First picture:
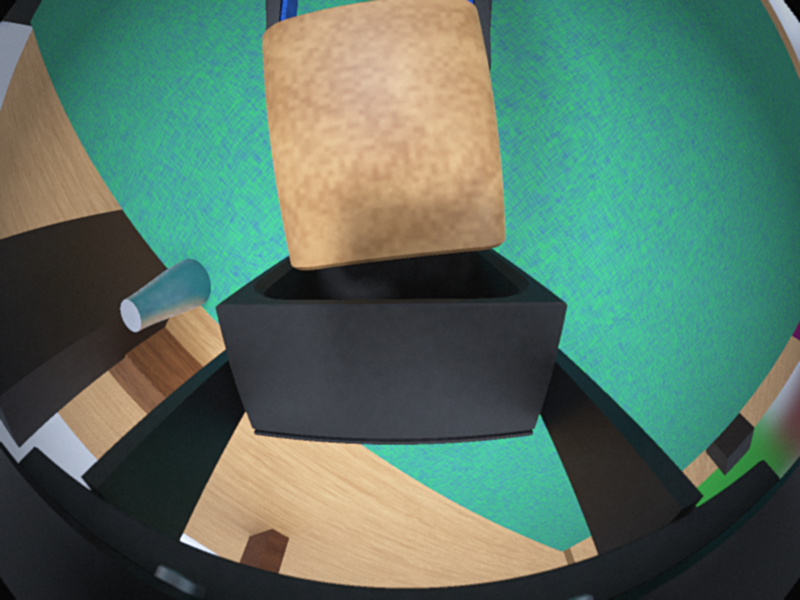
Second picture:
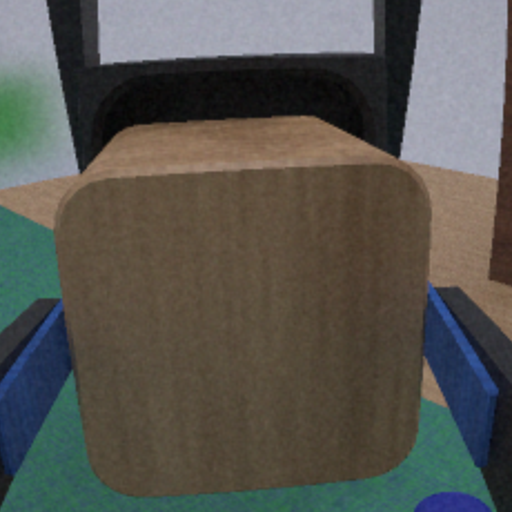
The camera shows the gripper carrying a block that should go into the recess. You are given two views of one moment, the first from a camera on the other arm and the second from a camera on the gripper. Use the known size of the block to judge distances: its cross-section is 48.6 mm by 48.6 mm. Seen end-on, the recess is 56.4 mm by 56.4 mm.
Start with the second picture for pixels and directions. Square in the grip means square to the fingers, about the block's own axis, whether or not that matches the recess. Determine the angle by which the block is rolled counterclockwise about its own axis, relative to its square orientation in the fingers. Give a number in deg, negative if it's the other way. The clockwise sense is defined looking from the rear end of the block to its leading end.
0

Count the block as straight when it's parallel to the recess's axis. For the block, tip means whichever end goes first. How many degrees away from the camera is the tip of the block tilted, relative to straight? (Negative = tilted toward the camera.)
2°

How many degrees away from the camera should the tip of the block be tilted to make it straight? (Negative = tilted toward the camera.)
-2°

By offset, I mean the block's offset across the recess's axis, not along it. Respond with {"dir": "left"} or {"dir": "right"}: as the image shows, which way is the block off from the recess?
{"dir": "left"}

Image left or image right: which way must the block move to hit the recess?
Image right

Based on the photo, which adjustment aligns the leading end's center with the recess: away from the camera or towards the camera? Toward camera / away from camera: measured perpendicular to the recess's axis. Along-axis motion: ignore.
towards

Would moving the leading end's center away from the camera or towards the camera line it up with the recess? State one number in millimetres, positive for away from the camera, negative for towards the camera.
-4.1

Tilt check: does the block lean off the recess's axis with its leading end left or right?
left

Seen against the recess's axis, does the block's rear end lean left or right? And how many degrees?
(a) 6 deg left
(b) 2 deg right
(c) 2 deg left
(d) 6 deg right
d

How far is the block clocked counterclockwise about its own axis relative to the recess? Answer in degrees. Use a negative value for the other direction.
0
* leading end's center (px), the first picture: (398, 238)
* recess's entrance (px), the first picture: (392, 259)
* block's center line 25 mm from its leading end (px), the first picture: (386, 147)
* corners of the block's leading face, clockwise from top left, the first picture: (287, 273), (333, 235), (464, 220), (510, 247)
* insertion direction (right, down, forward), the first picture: [0.01, 0.93, 0.35]
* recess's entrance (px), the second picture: (235, 211)
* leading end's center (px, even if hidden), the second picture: (227, 234)
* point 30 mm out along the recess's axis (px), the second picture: (228, 254)
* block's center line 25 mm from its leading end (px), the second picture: (235, 272)
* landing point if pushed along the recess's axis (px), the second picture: (228, 228)
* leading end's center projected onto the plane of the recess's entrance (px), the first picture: (398, 256)
